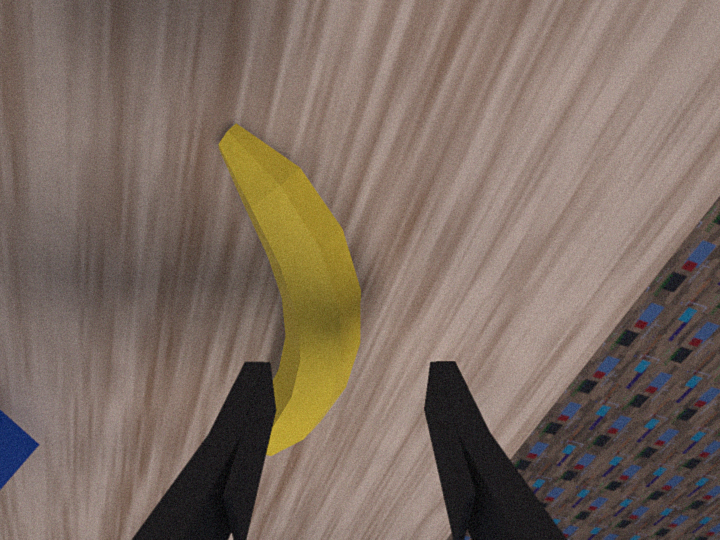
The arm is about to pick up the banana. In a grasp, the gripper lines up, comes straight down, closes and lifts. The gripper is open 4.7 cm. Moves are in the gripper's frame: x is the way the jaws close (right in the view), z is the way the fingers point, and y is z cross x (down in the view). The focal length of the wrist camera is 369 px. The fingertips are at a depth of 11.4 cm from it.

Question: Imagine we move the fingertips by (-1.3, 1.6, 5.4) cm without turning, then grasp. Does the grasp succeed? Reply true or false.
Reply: true
